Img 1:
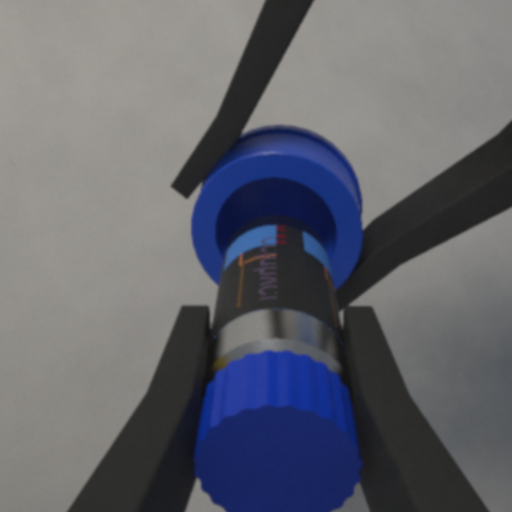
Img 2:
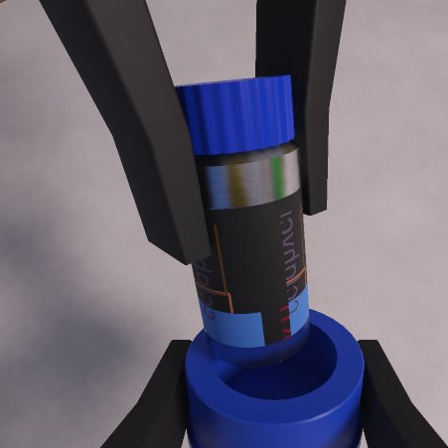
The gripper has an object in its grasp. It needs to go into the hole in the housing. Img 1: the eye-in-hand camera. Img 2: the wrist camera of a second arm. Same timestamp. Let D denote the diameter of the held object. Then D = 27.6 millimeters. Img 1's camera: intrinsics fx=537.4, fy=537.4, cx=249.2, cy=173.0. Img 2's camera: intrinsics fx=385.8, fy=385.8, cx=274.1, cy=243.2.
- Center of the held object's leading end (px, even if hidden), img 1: [275, 258]
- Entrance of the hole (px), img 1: [275, 235]
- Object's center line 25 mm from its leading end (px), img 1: [276, 316]
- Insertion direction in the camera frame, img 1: [0.11, -0.32, 0.94]
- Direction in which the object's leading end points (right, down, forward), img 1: [0.04, -0.37, 0.93]
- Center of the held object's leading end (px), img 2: [259, 336]
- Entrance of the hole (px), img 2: [274, 351]
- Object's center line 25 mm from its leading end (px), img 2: [248, 253]
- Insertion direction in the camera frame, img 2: [0.00, 0.91, 0.41]
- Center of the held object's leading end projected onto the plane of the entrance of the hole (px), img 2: [259, 340]
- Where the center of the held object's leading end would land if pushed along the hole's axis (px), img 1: [276, 256]
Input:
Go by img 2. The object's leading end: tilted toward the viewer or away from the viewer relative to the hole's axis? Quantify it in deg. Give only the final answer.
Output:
0°
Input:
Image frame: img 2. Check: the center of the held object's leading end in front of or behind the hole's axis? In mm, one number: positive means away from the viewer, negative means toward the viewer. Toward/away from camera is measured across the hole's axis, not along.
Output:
4.7
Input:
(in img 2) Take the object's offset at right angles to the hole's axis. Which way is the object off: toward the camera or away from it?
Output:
Away from the camera, 4.7 mm.
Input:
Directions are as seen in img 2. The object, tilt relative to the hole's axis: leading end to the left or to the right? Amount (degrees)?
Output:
5° right
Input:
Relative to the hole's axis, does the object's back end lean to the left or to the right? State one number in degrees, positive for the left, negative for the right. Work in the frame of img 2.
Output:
5
